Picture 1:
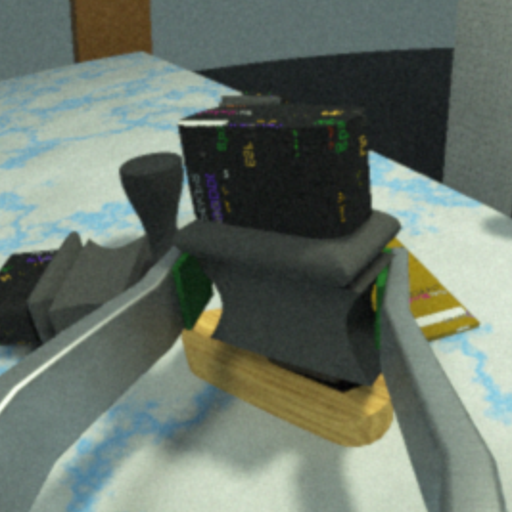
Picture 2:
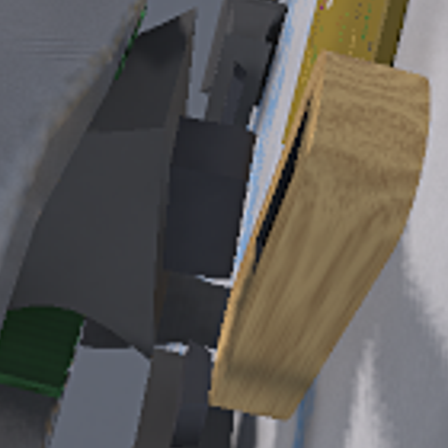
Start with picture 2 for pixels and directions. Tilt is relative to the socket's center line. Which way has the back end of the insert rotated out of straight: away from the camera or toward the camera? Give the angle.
Away from the camera, 4°

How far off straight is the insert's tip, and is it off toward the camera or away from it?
4°, toward the camera

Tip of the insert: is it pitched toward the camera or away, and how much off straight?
Toward, 4°

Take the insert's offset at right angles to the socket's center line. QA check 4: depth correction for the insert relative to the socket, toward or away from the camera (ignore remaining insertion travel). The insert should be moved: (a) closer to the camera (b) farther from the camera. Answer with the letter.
b

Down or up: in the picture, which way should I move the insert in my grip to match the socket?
up

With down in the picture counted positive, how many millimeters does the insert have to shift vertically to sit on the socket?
-3.6 mm

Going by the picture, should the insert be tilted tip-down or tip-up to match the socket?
tip-down

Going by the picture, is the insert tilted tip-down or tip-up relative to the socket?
tip-up

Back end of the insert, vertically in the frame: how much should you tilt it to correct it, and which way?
3°, up
